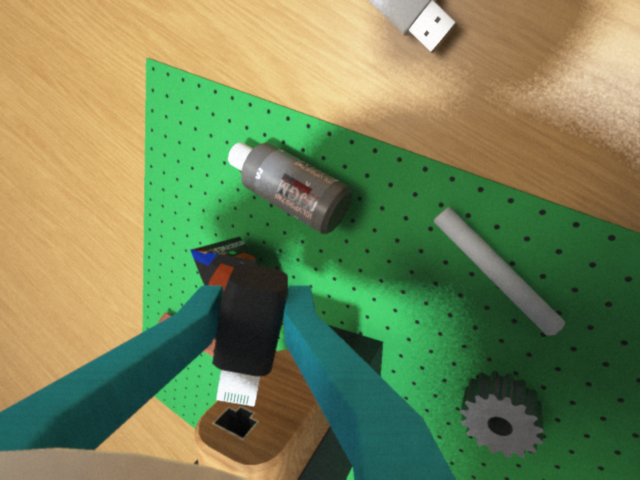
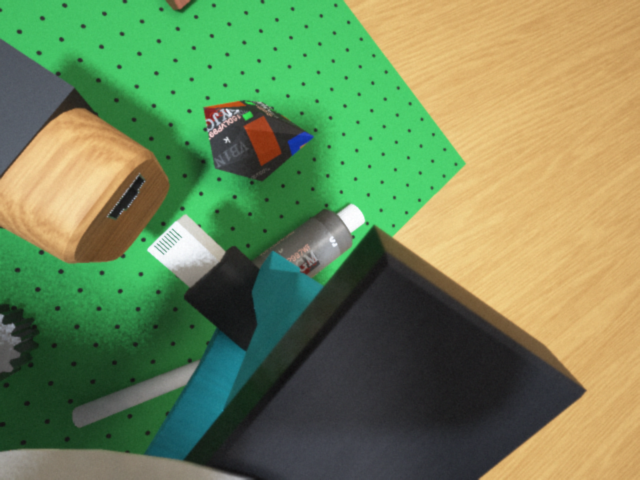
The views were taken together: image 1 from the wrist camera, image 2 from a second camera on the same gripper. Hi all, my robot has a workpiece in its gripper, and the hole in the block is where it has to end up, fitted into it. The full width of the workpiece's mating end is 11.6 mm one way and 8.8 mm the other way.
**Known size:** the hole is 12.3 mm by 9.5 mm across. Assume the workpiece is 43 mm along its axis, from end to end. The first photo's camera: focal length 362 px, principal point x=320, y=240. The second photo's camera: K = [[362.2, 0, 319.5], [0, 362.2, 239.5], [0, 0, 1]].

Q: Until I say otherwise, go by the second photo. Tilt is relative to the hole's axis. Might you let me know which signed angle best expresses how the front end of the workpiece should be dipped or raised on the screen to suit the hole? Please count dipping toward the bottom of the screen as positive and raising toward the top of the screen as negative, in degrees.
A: +11.4°
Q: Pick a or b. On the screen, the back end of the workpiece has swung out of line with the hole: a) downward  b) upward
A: a
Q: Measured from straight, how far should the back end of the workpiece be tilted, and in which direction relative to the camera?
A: 5.9°, toward the camera
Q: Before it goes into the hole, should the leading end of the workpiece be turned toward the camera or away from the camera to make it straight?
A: away
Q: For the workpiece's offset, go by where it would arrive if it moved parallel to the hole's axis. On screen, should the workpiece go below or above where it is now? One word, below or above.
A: above
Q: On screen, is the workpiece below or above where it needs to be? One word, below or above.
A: below
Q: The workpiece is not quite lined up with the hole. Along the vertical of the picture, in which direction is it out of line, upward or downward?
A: Downward
